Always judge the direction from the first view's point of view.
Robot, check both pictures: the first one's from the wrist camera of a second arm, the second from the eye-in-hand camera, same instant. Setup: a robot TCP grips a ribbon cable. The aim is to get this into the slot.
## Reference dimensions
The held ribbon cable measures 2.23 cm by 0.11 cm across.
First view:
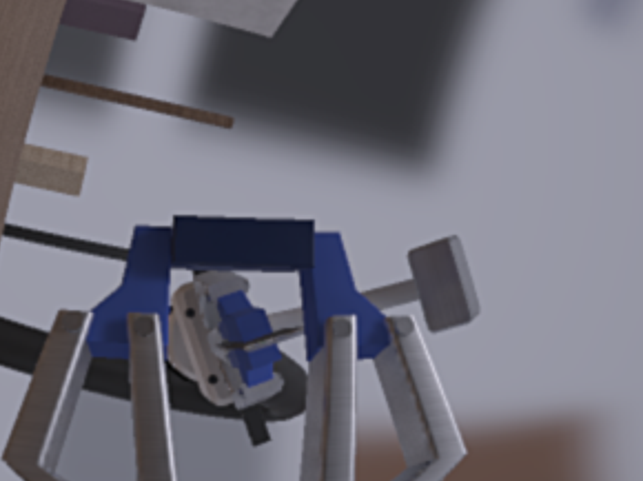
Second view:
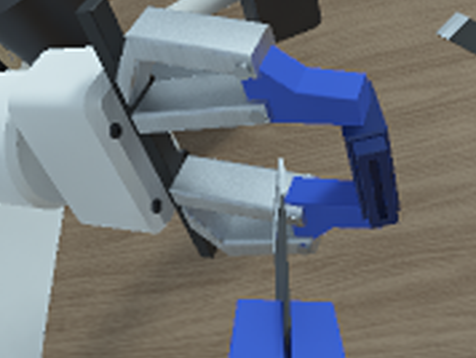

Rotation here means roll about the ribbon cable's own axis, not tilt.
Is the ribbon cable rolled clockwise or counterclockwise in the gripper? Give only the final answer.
clockwise

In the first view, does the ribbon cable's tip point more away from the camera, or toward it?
toward

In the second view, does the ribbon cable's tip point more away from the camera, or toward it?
away
